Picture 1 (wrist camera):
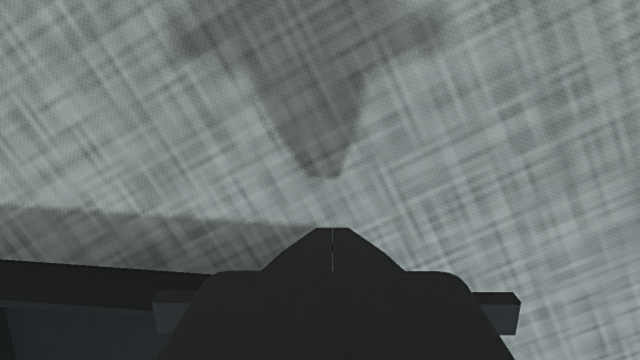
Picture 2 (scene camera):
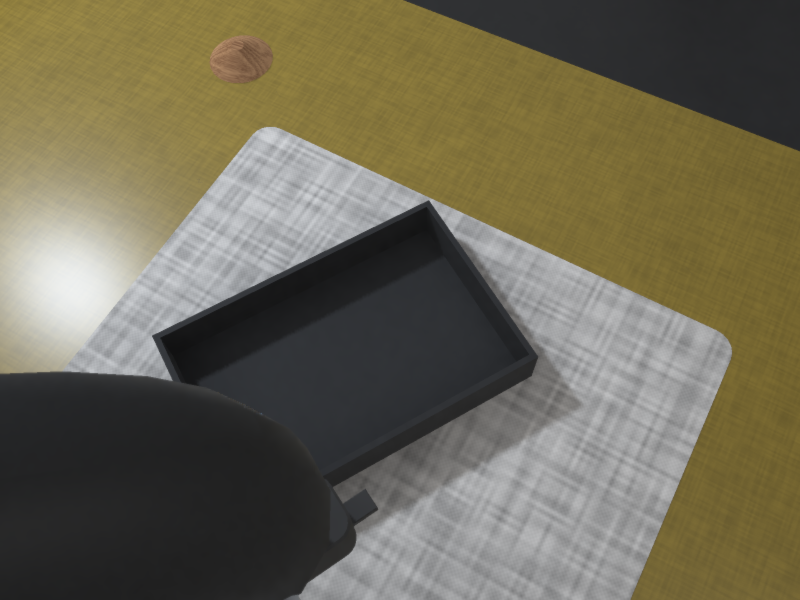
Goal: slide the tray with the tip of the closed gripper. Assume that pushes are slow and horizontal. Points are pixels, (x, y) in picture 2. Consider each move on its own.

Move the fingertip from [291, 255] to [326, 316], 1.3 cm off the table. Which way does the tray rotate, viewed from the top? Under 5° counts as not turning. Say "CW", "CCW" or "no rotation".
no rotation

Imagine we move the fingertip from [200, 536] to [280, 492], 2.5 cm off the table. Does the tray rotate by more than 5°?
Yes.

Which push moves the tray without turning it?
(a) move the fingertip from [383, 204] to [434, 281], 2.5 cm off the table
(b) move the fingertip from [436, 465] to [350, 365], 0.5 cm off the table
(b)

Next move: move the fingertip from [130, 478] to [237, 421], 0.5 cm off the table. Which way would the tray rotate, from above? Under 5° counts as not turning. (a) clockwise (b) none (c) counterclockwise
b

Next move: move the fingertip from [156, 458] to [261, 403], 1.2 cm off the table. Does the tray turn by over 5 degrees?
No

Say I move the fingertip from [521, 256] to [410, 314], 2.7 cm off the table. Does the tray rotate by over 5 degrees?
No.

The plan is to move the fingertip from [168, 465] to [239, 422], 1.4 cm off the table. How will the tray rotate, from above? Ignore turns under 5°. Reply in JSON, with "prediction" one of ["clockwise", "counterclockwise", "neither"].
{"prediction": "neither"}

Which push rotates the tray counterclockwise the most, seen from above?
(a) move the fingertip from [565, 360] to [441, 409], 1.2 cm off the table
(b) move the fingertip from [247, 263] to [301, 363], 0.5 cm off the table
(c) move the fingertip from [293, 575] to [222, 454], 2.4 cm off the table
(b)
